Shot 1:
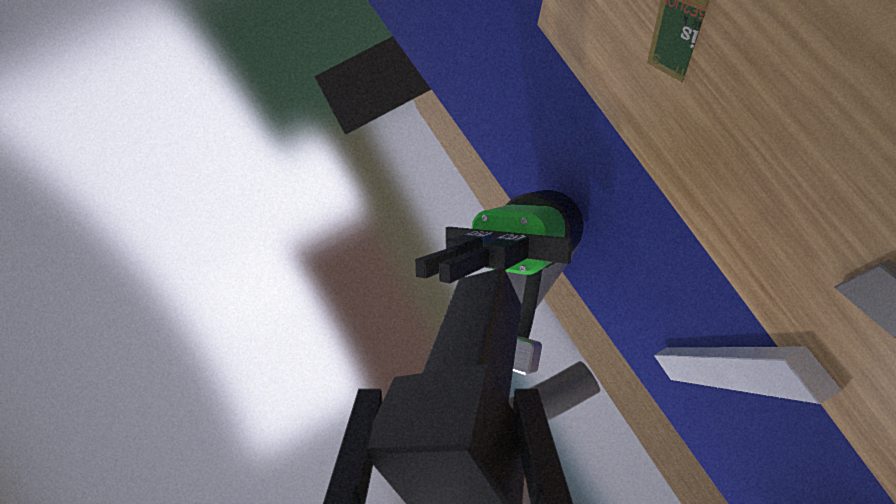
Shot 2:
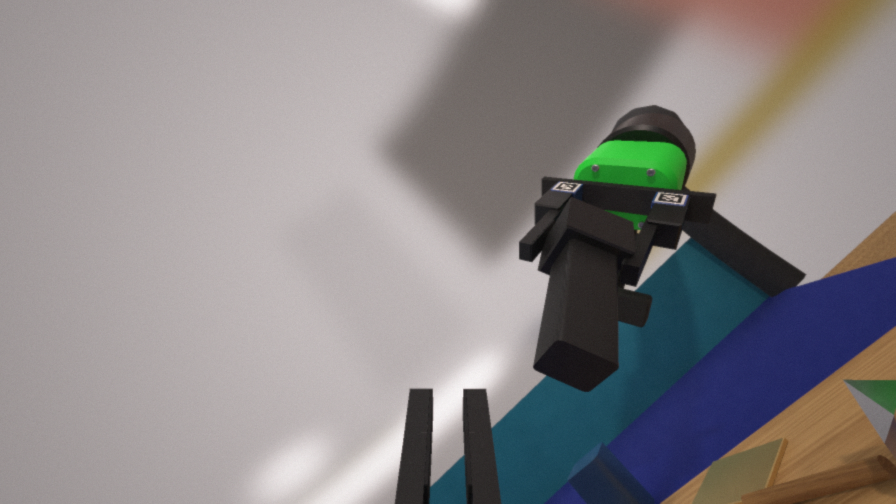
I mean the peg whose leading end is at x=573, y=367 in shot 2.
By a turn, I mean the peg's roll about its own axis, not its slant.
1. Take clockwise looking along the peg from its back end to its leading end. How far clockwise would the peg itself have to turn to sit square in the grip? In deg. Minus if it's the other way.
27

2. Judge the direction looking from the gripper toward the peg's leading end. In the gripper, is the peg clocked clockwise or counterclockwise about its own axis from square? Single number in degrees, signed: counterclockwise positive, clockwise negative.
27

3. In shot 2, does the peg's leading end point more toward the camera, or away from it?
Toward

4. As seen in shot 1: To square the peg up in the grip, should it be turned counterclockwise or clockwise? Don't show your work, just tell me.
Clockwise

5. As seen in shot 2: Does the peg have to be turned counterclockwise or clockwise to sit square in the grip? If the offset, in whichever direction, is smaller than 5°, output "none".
Counterclockwise
